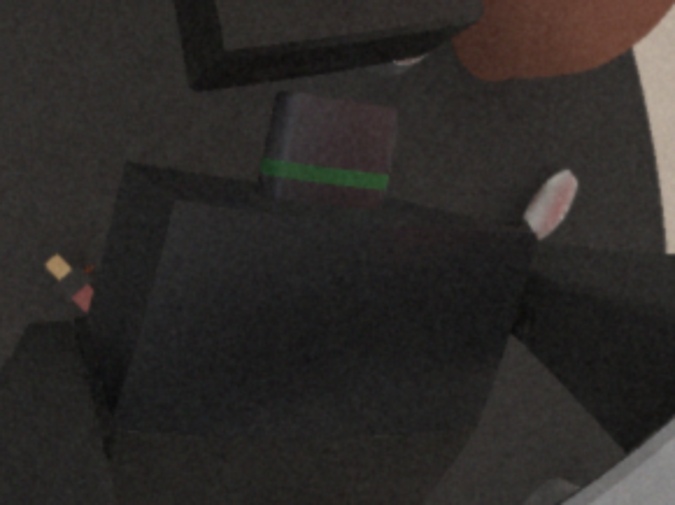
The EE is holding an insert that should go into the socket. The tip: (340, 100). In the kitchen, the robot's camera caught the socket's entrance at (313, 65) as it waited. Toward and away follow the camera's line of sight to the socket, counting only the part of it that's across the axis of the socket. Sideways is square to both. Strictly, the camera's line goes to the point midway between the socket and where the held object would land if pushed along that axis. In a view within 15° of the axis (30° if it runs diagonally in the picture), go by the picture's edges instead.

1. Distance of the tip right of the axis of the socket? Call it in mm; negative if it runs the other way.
2.7

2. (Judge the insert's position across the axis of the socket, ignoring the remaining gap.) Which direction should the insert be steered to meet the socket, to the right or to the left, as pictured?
It should be steered to the left.

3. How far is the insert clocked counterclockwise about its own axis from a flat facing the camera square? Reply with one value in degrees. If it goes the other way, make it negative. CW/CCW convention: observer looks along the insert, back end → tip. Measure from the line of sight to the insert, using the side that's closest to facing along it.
-27

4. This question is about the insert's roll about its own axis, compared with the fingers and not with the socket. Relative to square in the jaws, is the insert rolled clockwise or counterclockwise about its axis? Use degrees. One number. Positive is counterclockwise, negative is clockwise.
2

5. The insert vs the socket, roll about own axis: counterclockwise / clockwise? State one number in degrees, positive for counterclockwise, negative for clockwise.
0

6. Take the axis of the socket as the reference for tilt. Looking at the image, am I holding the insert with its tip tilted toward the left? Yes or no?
No

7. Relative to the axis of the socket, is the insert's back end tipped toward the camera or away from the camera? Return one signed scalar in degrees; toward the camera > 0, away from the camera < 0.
-4

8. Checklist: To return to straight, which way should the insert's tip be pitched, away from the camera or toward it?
The tip should be pitched 4° away from the camera.
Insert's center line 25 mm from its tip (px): (301, 277)
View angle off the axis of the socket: 79 degrees
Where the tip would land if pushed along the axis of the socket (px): (330, 56)
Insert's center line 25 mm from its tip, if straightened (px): (367, 278)
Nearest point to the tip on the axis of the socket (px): (322, 108)
